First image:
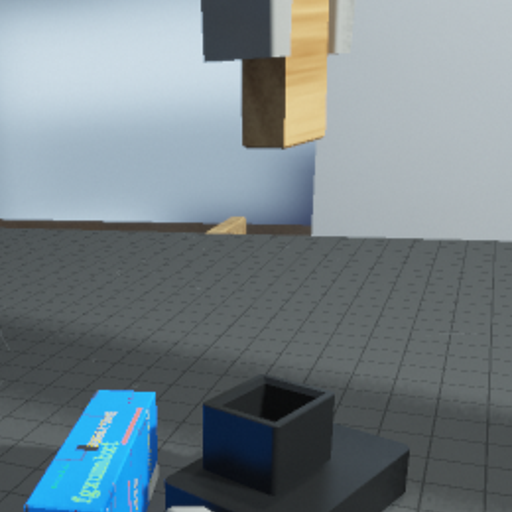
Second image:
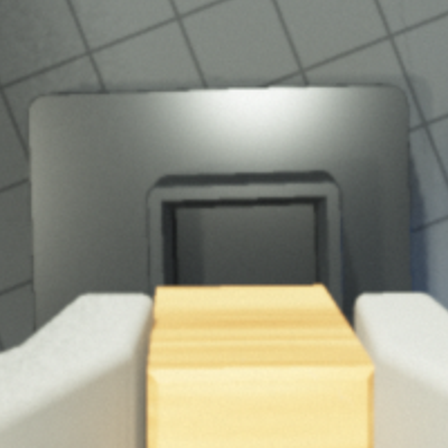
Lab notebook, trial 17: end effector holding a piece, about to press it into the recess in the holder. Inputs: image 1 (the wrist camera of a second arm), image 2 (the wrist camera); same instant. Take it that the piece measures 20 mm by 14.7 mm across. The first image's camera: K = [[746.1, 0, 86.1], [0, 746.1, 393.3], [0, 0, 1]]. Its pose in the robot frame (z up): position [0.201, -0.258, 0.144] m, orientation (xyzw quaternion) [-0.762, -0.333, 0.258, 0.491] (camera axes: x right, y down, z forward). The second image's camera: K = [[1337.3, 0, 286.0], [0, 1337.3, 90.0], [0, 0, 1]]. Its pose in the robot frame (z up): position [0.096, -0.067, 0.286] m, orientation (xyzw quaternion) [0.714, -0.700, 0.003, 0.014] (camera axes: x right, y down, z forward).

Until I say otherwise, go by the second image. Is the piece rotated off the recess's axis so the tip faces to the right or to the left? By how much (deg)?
3° left

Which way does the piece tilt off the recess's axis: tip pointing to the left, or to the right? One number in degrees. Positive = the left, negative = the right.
3

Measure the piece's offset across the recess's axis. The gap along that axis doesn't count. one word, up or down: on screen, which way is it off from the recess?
up

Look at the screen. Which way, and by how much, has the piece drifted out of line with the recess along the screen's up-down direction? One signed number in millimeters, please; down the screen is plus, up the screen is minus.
-2.4 mm

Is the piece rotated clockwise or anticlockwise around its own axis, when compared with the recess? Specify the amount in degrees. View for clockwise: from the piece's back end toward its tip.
2° clockwise
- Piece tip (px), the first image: (283, 143)
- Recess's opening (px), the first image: (268, 397)
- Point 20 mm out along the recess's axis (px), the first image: (270, 341)
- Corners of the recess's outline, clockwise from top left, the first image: (218, 402), (265, 378), (318, 393), (273, 419)
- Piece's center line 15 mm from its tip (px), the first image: (284, 88)
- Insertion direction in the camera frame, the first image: [0.07, 0.92, 0.38]
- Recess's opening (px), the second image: (245, 266)
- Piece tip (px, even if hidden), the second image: (239, 346)
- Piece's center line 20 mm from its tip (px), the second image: (248, 384)
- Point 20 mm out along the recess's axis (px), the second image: (245, 284)
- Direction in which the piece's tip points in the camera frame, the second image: [-0.08, -0.01, 1.00]
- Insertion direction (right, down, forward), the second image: [-0.02, -0.02, 1.00]
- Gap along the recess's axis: 81.6 mm
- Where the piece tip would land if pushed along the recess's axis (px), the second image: (244, 253)
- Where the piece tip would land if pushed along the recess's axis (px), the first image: (275, 399)

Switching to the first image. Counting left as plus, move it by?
2.1 mm

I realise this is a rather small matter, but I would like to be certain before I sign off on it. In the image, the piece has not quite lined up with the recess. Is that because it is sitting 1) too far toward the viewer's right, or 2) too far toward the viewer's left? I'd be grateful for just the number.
1
